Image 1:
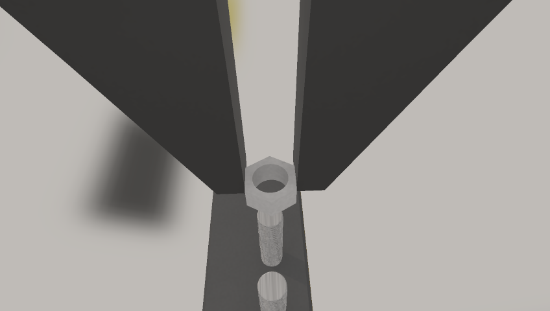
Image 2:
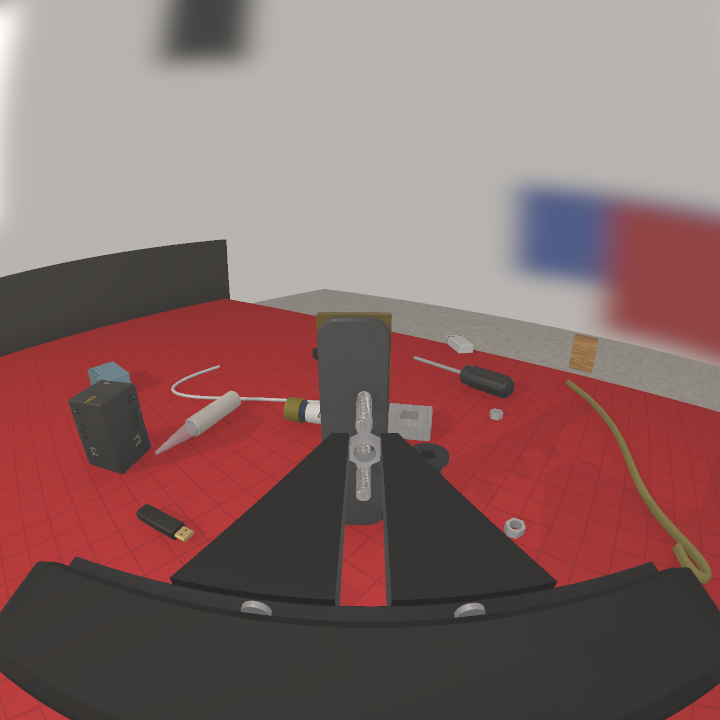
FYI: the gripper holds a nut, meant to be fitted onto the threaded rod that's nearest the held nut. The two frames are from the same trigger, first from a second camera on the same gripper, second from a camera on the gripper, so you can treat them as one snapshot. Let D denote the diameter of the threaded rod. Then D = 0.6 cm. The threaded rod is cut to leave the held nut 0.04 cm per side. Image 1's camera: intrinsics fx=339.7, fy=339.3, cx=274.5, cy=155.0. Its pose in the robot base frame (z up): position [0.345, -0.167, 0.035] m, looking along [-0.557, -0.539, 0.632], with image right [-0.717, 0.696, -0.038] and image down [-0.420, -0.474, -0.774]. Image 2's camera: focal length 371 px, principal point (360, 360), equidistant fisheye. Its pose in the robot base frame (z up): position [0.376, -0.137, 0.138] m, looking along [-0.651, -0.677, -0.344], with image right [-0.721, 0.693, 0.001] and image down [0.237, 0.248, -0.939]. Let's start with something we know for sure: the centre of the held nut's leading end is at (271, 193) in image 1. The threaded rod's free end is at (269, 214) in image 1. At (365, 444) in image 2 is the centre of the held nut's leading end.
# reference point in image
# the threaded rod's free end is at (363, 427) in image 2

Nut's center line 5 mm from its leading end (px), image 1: (270, 178)
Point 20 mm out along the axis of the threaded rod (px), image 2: (363, 461)
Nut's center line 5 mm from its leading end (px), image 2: (364, 453)
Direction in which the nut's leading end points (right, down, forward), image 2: [0.03, -0.31, 0.95]
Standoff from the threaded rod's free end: 9.9 mm
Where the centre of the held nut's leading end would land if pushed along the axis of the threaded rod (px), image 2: (365, 429)
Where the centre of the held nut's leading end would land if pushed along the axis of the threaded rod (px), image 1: (272, 217)
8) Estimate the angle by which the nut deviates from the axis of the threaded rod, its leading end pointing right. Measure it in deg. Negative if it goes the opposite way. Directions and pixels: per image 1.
1
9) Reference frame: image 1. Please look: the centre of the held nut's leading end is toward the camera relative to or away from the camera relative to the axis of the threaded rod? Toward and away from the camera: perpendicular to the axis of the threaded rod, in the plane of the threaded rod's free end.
Toward
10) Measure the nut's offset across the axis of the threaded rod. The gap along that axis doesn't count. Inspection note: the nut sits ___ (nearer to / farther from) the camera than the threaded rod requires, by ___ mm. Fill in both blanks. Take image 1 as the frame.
Nearer to, 0.7 mm
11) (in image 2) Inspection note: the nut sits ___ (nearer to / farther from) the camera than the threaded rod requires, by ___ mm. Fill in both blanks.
Farther from, 0.7 mm
